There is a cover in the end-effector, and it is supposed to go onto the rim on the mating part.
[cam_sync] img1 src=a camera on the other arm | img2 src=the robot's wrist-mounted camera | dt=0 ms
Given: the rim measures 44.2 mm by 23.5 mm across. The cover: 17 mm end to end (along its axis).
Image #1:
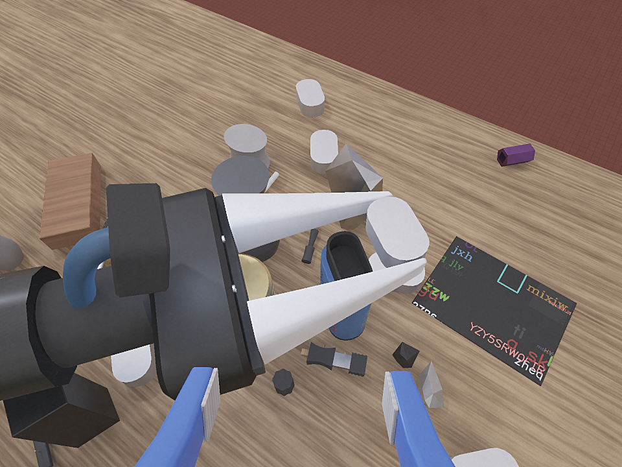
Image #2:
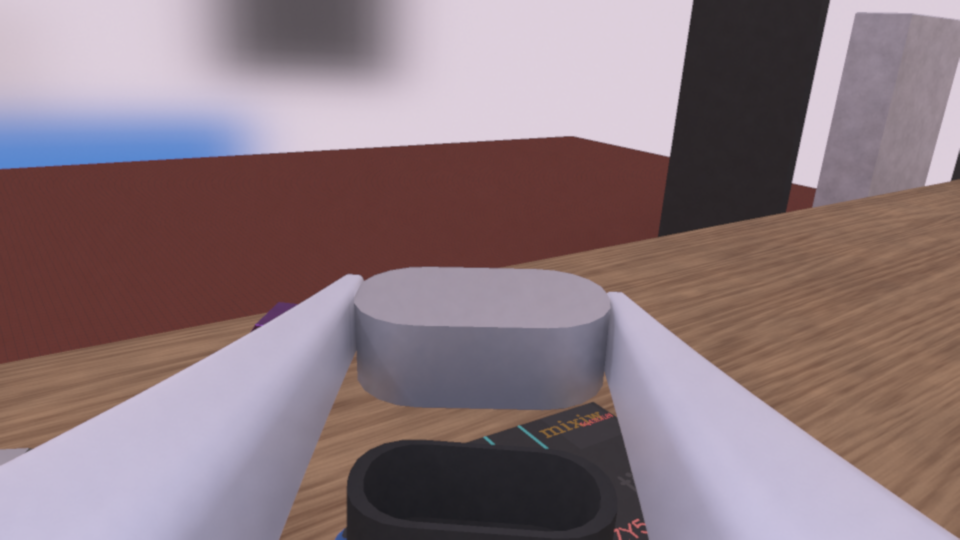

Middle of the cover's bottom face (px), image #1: (394, 241)
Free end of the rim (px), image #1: (349, 258)
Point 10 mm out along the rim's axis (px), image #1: (350, 250)
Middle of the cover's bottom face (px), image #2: (480, 370)
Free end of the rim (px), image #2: (481, 484)
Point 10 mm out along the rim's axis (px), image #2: (485, 431)
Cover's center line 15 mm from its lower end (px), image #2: (481, 304)
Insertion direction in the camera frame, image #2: [-0.05, 0.94, 0.33]
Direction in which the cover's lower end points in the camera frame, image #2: [-0.02, 0.94, 0.35]
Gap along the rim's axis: 4.0 mm
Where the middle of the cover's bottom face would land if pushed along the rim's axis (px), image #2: (478, 387)
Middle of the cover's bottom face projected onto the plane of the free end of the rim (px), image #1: (393, 244)
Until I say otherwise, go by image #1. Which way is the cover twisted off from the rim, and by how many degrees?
Counterclockwise, 2°
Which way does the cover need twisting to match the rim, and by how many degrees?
Clockwise, 2°
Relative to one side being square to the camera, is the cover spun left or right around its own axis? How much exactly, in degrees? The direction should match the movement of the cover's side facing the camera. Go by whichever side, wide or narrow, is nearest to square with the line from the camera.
Right, 35°
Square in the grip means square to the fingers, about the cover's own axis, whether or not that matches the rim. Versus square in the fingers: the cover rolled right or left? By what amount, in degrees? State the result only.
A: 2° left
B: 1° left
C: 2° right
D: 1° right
C
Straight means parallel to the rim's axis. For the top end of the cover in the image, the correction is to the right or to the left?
right
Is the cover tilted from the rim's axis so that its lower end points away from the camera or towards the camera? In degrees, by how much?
Towards, 1°
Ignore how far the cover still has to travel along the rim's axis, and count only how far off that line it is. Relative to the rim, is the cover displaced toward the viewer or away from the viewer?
Away from the viewer
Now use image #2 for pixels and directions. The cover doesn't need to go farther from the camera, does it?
No, it doesn't.
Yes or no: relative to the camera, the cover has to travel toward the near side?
Yes
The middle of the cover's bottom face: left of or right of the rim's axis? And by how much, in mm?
Left, 1.8 mm
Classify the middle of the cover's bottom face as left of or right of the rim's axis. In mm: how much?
Left, 1.8 mm
